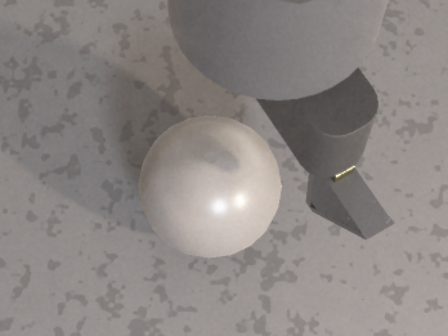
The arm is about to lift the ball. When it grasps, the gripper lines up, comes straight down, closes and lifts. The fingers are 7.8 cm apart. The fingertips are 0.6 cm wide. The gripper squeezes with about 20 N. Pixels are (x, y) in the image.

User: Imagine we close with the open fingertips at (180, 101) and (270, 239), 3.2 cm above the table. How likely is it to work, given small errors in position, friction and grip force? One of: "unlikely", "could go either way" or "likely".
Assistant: likely
